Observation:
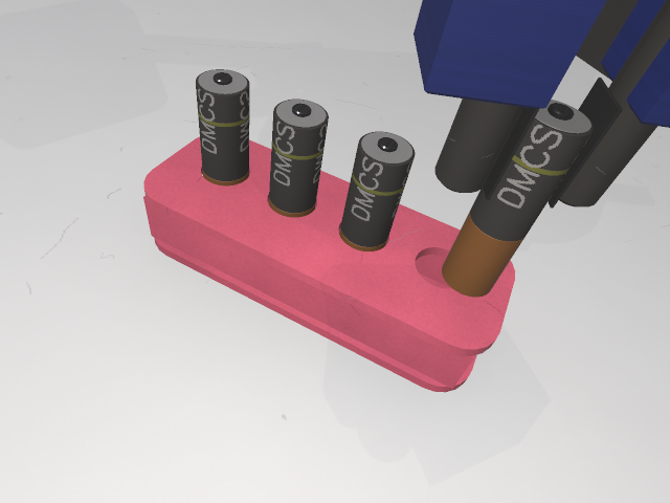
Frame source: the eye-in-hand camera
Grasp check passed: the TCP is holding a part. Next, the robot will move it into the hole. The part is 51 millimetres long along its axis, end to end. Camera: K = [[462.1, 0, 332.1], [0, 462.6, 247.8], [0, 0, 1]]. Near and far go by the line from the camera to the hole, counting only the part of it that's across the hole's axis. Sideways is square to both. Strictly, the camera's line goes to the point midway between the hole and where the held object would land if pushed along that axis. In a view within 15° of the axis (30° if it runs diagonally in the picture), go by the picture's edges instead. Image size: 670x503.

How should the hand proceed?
Swing the part's upper end 2° towards the camera, pivoting on its tip. Shift the part 7.2 mm left and 0.9 mm away from the camera. Then slide it straight in.
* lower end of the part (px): (466, 277)
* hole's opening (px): (441, 267)
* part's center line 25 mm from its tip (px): (505, 209)
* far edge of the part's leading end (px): (473, 262)
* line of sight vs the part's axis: 48°
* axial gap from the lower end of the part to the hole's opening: 1.6 mm
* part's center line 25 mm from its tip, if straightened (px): (503, 210)
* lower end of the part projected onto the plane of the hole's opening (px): (464, 281)
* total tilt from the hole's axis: 2°
